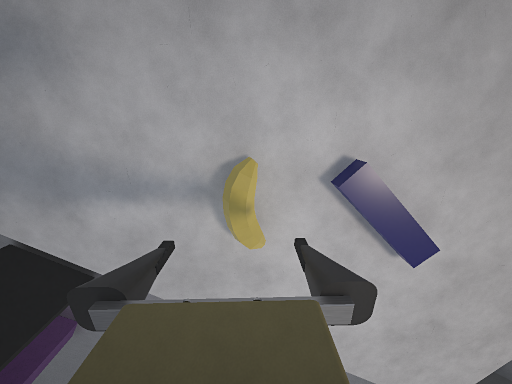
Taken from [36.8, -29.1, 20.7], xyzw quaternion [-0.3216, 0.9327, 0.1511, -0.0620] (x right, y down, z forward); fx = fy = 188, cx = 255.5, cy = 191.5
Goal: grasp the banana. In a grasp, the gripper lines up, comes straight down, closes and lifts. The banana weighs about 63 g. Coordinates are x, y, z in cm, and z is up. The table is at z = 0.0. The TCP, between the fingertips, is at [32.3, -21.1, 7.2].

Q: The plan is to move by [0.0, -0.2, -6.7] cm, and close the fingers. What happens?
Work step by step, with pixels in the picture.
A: Open fingertips: [198, 209] and [283, 208]
Their height above the table: 0.5 cm
Way in: clear.
The fingers overlap it by 2.5 cm from their tips.
Width at the pads: 3.5 cm
Once gripped, the pads press on it about 5° from head-on.
Weight: about 63 g
Center of mass: [243, 210], 0.9 cm horizontally from the middle of where it's gripped
The pads can hold that.
Answer: It's held firmly, and lifts cleanly.

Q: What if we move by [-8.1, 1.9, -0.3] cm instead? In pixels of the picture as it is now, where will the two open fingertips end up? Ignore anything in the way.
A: [240, 300] and [342, 297]

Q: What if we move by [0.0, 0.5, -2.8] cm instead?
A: [183, 231] and [284, 229]

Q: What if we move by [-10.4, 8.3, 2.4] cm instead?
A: [216, 378] and [322, 375]

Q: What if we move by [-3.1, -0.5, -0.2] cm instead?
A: [210, 257] and [324, 255]

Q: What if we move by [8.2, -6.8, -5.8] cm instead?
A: [160, 113] and [265, 112]

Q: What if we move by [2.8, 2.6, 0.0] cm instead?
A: [129, 248] and [248, 246]

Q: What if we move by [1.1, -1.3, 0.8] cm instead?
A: [167, 231] and [297, 229]
